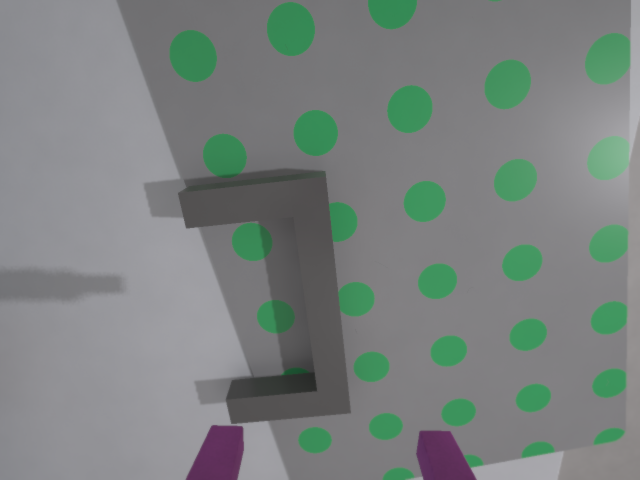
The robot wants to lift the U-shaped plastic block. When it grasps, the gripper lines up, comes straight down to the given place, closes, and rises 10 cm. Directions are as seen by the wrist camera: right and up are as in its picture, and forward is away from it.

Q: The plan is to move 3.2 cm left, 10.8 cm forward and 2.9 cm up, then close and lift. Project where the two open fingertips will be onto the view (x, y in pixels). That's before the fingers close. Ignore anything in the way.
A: (225, 295) and (317, 297)

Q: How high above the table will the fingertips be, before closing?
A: 0.6 cm

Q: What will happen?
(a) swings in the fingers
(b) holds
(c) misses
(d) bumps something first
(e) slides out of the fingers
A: d
